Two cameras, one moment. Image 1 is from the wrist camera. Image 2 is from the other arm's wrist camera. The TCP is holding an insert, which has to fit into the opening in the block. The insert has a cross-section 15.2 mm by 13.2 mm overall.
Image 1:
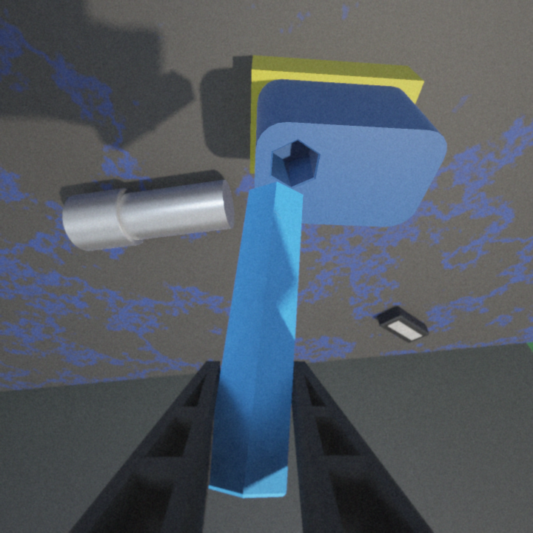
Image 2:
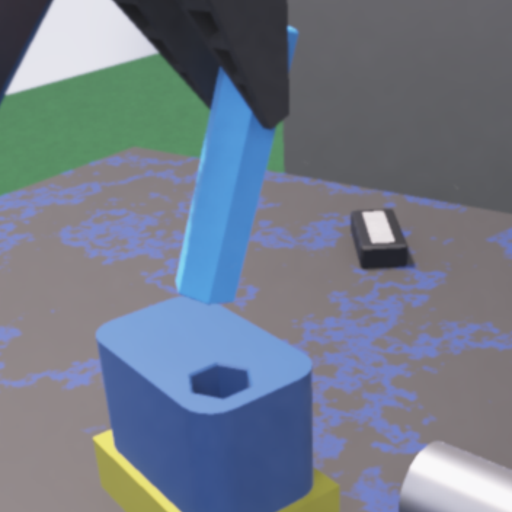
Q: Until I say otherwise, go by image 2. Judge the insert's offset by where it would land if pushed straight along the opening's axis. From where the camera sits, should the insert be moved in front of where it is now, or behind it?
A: behind
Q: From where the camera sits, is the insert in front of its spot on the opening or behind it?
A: in front
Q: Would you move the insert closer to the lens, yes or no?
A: No
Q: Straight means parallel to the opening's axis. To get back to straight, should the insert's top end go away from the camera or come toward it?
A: Toward
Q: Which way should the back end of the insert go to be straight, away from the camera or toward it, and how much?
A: Toward the camera, 4 degrees.
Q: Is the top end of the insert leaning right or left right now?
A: Right
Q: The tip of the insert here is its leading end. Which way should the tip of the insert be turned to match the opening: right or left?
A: Right
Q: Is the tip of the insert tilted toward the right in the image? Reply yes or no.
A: no
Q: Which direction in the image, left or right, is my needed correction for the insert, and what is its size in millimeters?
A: Right, 2.2 mm
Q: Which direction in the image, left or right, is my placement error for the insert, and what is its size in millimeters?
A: Left, 2.2 mm
